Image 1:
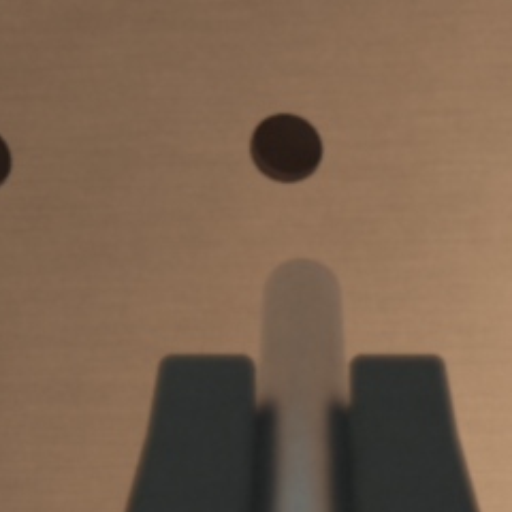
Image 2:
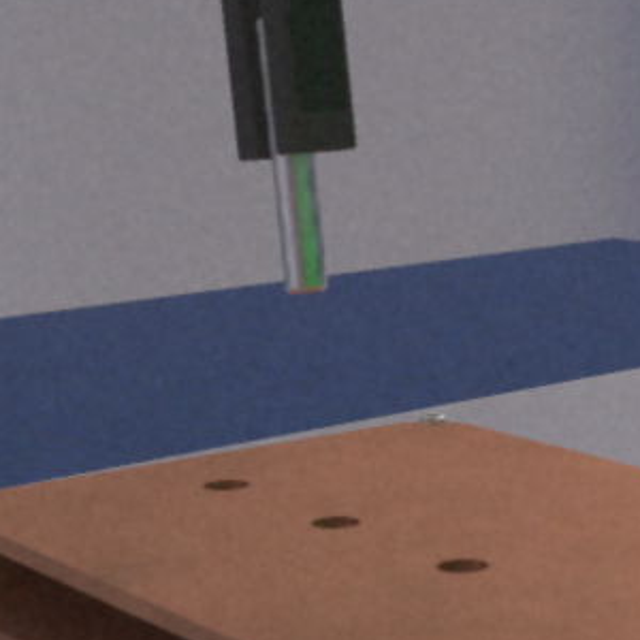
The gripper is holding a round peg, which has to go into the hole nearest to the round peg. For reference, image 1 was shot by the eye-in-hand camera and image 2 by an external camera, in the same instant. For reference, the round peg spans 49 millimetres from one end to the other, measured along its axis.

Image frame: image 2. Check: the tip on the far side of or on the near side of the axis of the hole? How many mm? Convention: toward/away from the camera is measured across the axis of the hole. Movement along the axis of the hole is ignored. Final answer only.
Far side, 6.7 mm
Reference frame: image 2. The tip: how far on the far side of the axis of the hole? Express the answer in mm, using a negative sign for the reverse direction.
6.7
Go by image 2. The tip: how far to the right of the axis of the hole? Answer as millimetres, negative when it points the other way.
-3.5
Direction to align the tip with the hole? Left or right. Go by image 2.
Right
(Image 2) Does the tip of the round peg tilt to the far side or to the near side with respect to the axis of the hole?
Near side
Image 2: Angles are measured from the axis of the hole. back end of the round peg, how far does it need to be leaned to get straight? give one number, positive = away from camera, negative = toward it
-6.8°
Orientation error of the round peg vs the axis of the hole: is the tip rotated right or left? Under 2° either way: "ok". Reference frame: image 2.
Right
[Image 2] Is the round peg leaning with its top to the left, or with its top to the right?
Top to the left
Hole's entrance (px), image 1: (286, 148)
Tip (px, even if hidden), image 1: (301, 291)
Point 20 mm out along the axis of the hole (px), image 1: (259, 208)
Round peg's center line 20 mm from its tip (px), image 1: (302, 387)
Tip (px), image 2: (307, 291)
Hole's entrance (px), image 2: (335, 522)
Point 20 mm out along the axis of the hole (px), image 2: (331, 413)
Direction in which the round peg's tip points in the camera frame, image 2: [0.09, 0.99, 0.10]
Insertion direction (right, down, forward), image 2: [0.01, 0.98, 0.21]
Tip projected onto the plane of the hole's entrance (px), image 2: (315, 514)
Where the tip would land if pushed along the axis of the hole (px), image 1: (348, 150)
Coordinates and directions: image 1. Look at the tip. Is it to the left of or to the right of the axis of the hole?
Right
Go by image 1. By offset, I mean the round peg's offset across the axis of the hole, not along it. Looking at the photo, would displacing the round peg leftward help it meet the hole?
Yes
